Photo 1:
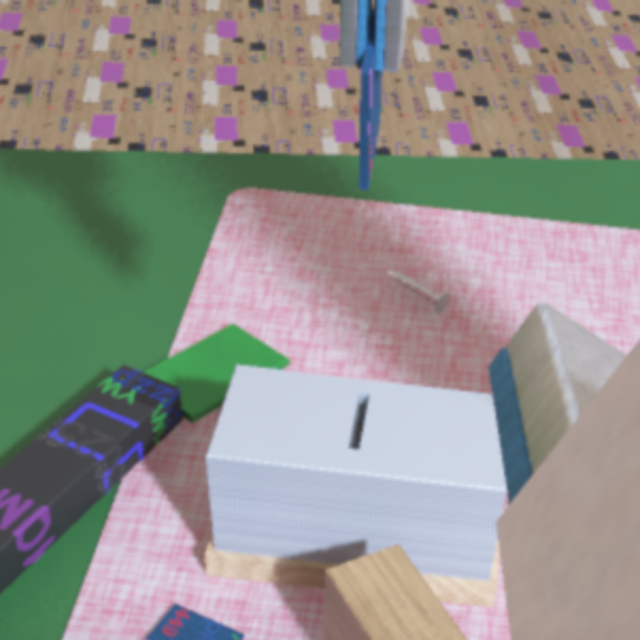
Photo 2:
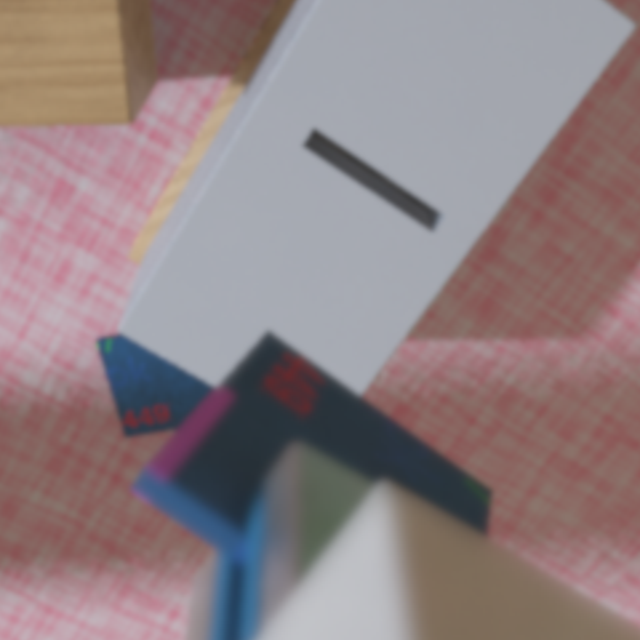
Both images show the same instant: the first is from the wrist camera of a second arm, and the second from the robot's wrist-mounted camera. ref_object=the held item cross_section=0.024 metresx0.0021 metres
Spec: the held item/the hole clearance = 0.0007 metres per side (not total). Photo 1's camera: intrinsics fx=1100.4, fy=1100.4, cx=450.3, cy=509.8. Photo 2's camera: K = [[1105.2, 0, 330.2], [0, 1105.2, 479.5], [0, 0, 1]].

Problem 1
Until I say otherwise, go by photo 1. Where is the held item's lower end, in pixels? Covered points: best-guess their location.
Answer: (370, 154)

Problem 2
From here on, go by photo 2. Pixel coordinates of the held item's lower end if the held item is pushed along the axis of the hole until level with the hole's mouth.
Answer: (340, 162)

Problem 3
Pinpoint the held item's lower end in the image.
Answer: (375, 418)

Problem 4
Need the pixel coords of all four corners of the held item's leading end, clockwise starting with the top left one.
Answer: (268, 328), (493, 489), (478, 506), (255, 347)

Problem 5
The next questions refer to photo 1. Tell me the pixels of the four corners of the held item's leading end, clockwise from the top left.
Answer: (372, 119), (380, 120), (368, 191), (359, 189)

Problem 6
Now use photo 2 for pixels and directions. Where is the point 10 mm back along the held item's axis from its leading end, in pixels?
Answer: (357, 460)

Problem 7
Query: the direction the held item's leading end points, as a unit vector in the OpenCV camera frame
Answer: [0.18, -0.38, 0.91]

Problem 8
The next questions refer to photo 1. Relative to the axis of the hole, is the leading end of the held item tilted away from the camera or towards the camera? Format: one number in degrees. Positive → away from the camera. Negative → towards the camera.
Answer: 13.9

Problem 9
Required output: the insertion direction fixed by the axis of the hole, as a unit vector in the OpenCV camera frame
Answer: [-0.09, 0.70, 0.71]

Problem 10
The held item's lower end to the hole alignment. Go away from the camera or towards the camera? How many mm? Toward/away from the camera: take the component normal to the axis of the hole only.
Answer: Away, 6 mm

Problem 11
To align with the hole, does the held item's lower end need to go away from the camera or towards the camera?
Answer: Away

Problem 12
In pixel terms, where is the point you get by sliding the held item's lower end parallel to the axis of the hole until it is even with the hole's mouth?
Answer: (358, 434)

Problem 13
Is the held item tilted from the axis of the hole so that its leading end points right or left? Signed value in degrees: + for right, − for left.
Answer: 1.0

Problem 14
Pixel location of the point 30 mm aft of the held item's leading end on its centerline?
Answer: (372, 43)

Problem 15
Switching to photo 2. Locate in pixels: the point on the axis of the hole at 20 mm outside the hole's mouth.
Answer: (383, 219)

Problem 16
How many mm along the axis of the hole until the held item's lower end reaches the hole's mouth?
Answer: 89 mm

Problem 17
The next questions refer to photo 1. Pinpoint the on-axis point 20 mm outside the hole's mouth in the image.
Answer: (361, 367)

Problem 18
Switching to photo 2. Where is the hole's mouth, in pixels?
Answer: (375, 181)

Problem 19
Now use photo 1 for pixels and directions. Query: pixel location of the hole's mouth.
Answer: (359, 420)

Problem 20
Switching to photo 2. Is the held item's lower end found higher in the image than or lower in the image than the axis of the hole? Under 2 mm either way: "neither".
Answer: Higher

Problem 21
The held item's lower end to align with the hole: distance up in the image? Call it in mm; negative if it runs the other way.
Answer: -3

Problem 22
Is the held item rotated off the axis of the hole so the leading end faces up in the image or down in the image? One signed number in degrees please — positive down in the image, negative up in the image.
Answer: 7.4

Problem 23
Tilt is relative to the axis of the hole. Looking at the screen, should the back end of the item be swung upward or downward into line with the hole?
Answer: downward
